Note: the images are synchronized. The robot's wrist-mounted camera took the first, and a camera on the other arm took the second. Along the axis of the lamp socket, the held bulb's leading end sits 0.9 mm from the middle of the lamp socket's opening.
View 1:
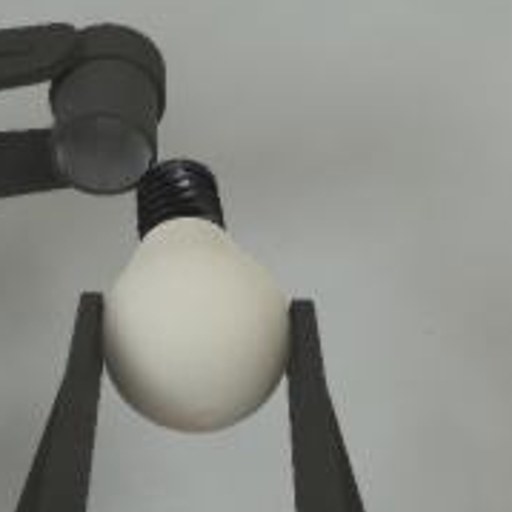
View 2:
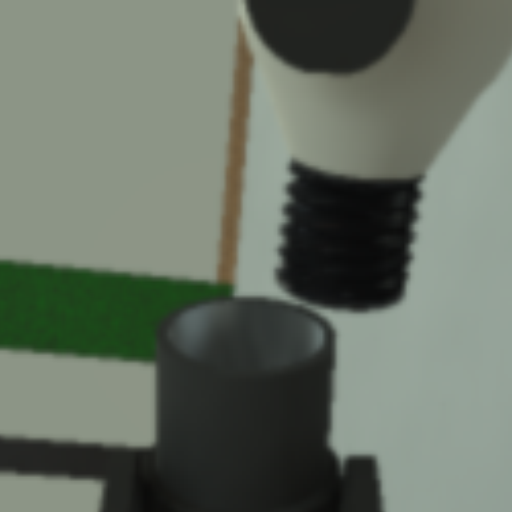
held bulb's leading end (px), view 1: (176, 187)
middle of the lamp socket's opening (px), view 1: (103, 155)
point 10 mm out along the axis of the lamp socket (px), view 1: (100, 195)
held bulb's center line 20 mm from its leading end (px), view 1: (188, 278)
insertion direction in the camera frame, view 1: [-0.03, -0.64, 0.77]
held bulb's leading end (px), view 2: (339, 288)
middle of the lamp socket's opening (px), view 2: (246, 333)
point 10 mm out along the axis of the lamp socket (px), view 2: (249, 238)
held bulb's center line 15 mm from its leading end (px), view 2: (359, 148)
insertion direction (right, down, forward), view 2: [-0.02, 0.90, 0.43]
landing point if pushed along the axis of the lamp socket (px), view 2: (339, 296)
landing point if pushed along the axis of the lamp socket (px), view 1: (175, 183)

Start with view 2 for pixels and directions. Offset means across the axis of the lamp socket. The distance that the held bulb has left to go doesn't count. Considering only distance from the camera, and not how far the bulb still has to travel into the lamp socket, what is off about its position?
It is too far from the camera

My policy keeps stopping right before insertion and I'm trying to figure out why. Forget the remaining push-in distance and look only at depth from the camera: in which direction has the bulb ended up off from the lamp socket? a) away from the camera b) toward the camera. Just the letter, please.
a

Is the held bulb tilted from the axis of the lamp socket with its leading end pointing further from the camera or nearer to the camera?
nearer

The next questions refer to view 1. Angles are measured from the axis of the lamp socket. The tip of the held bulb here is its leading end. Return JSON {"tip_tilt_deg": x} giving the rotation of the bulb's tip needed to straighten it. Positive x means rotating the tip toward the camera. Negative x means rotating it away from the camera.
{"tip_tilt_deg": -3}

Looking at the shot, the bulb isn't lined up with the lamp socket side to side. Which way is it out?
Right

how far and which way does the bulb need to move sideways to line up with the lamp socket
12.0 mm left

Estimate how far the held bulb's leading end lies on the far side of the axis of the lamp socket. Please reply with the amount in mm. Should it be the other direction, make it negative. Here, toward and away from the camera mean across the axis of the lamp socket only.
5.7
